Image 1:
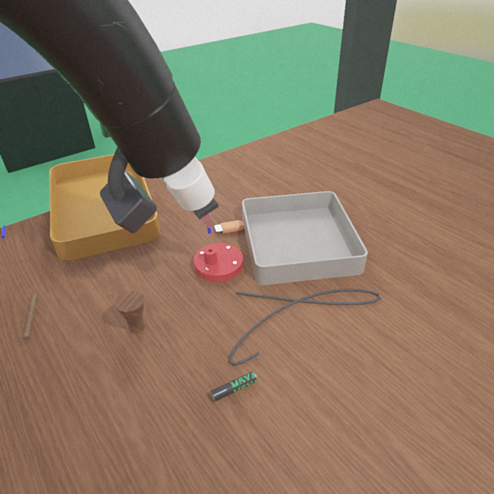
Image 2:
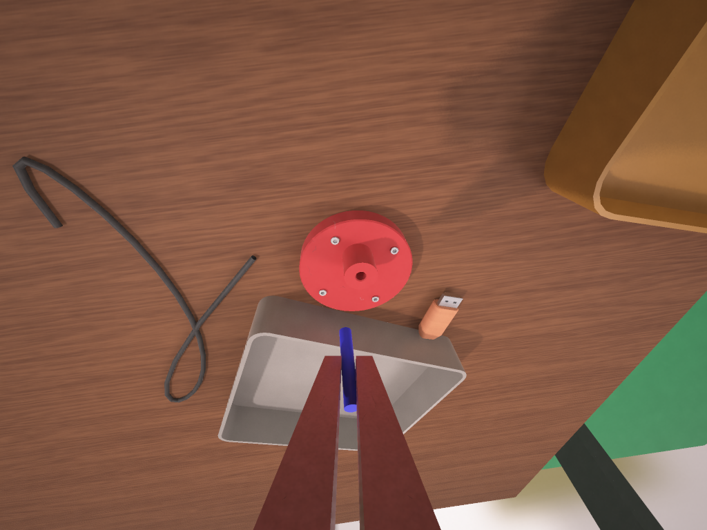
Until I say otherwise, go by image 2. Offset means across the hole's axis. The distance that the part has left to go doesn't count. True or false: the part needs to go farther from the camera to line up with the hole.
True
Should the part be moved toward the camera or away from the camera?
away from the camera
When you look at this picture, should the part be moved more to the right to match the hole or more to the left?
right
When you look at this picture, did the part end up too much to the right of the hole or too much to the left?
left
